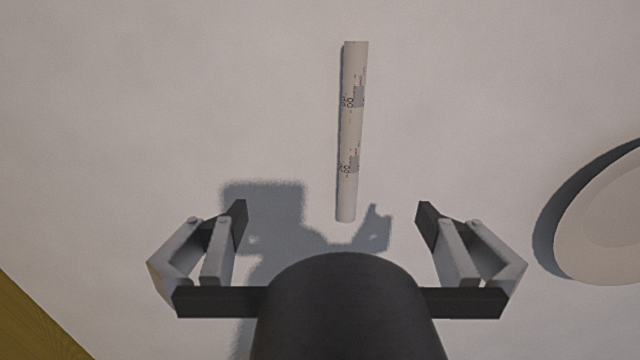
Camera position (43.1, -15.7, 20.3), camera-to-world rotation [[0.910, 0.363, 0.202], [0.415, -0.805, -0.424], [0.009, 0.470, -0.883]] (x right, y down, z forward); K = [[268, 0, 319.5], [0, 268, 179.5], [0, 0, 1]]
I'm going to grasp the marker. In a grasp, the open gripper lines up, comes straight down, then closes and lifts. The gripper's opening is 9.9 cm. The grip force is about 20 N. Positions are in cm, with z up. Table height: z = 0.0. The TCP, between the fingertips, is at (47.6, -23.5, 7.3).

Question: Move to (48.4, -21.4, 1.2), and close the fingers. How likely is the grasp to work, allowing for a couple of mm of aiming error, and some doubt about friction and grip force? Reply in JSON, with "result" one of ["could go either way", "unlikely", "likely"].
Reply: {"result": "could go either way"}

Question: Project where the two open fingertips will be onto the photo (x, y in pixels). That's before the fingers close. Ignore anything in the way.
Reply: (283, 146) and (413, 148)

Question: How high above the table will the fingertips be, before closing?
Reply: 1.2 cm
